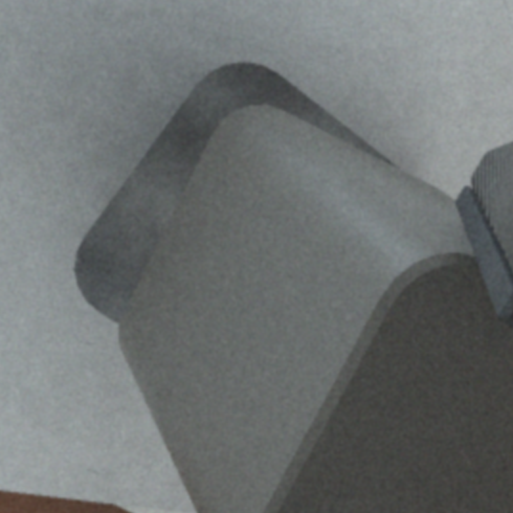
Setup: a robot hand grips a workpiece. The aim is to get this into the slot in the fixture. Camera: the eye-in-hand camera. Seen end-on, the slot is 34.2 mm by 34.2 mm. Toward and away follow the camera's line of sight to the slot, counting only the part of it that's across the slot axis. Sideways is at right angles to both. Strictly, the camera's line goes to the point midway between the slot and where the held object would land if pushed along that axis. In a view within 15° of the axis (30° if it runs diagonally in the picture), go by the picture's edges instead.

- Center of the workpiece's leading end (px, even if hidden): (293, 277)
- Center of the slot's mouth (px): (260, 246)
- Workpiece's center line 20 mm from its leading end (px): (359, 352)
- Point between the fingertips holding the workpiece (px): (397, 379)
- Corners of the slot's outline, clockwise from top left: (231, 36), (455, 212), (285, 426), (50, 282)
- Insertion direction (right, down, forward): [-0.26, -0.38, 0.88]
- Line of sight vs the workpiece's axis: 28°
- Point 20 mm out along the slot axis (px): (295, 307)
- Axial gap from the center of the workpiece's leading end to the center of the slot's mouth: 10.6 mm
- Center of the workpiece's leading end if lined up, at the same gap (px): (277, 276)
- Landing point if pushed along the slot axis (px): (275, 247)
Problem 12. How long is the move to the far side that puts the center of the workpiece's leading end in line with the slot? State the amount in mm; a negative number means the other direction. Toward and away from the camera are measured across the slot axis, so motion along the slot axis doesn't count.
-1.1
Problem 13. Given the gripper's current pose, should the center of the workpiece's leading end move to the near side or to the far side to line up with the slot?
Near side
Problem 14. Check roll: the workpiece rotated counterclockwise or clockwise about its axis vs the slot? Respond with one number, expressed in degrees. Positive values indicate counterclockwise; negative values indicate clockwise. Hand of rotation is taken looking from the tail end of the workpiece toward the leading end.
10
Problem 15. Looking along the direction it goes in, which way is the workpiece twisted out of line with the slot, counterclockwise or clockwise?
It's twisted 10° counterclockwise out of line.
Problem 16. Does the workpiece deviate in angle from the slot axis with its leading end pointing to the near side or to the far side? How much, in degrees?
Near side, 5°
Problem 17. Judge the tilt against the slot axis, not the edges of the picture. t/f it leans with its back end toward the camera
false
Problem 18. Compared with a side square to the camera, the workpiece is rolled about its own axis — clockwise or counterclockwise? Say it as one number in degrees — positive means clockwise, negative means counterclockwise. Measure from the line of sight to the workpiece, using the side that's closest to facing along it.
-23
